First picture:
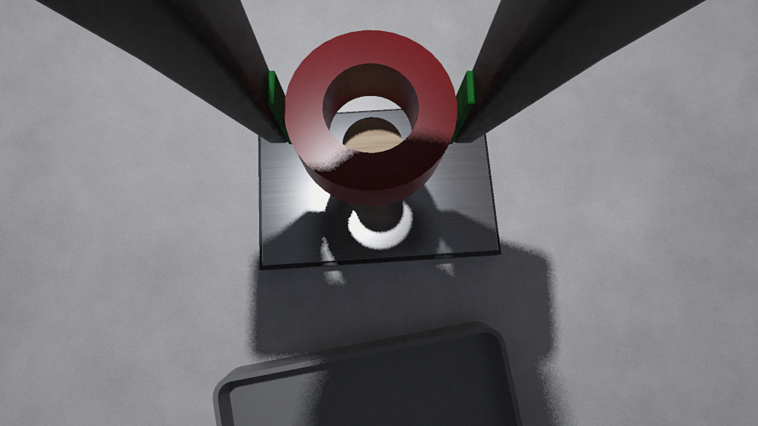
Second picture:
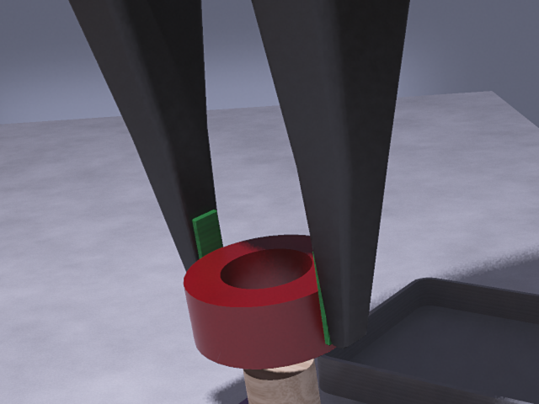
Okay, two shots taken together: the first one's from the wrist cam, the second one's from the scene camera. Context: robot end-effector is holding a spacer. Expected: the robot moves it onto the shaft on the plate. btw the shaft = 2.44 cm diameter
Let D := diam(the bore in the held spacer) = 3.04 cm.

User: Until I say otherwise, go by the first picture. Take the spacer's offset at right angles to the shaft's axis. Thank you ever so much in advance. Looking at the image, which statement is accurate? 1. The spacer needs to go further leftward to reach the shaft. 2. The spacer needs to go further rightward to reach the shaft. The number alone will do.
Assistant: 2
